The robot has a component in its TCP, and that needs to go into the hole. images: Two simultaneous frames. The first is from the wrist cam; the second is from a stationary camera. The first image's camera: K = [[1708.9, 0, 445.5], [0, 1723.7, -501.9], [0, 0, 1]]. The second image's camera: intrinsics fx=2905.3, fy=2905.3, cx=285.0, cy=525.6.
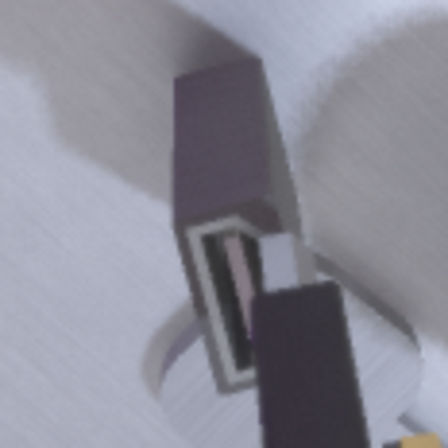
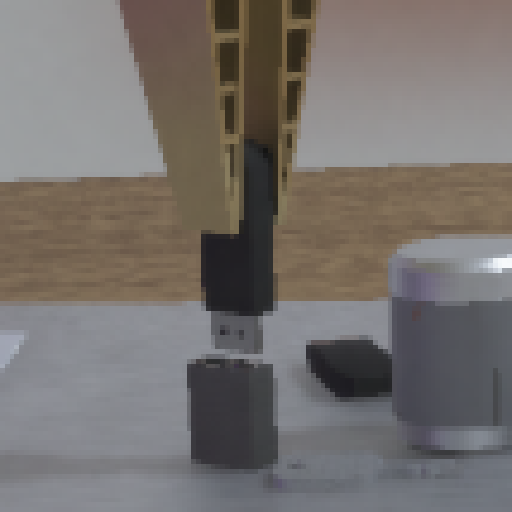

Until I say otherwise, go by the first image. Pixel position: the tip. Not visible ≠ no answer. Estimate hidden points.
(291, 302)
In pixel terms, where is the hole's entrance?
(245, 297)
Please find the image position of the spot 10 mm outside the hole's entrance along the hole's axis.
(250, 377)
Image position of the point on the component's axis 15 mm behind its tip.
(309, 426)
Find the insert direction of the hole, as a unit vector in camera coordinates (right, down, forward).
[-0.15, -0.22, 0.96]
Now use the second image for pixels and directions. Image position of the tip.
(240, 350)
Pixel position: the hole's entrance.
(229, 363)
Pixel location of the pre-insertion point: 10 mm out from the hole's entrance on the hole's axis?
(227, 320)
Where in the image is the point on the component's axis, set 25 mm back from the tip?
(236, 240)
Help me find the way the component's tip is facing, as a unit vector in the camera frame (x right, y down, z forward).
[0.03, 0.97, 0.24]
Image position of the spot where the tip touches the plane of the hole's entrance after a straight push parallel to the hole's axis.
(240, 360)
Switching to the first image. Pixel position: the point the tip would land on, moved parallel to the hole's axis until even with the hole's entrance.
(289, 284)
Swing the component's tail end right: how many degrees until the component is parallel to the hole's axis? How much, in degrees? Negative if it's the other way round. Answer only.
-2
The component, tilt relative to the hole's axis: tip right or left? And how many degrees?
Left, 2 deg
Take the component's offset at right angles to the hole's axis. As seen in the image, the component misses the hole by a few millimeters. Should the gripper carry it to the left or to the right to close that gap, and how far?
To the left, 4 mm
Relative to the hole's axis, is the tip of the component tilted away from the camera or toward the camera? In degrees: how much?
Away, 1 deg
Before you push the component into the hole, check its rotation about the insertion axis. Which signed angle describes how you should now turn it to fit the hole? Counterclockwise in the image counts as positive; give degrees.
+8°
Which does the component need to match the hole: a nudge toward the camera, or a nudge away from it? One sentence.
It needs a nudge away from the camera.
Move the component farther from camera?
Yes
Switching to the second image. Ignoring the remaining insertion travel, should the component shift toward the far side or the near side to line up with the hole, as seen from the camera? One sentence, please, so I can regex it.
It should shift toward the near side.
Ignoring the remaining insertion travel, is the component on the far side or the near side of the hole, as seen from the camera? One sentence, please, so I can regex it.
It is on the far side.
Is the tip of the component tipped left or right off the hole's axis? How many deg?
Left, 1 deg
